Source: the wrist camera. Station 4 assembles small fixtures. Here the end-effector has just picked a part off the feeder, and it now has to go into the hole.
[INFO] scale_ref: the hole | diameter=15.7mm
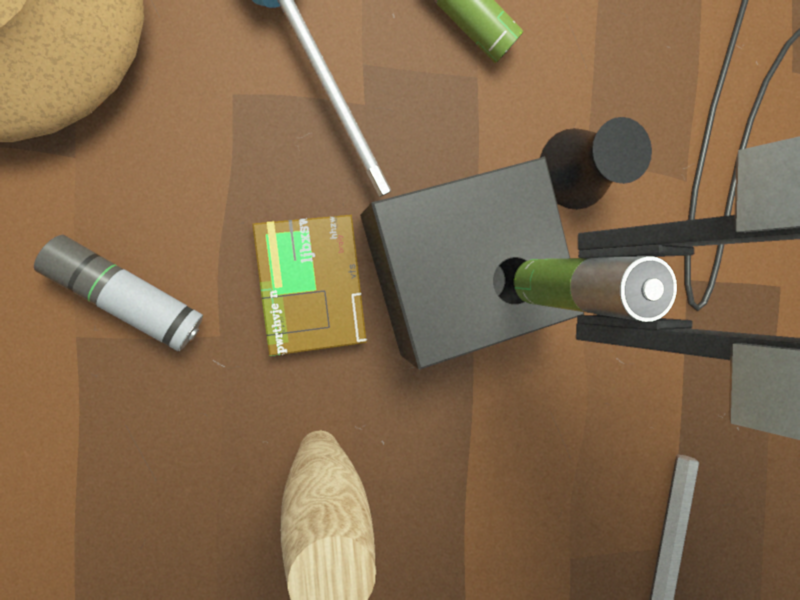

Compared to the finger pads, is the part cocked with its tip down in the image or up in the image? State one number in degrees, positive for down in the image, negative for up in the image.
-2
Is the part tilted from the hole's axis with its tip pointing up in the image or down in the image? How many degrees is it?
Up, 1°
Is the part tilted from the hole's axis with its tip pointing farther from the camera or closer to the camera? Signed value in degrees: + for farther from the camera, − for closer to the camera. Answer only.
-3
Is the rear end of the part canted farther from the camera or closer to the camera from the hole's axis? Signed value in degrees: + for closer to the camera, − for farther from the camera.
-3
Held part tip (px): (534, 281)
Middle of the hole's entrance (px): (515, 280)
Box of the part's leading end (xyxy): [514, 259, 554, 304]
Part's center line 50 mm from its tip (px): (649, 289)
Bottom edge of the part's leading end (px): (533, 304)
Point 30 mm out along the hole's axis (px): (561, 281)
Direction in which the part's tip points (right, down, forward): [-0.24, -0.07, 0.97]
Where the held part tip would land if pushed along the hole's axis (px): (522, 281)
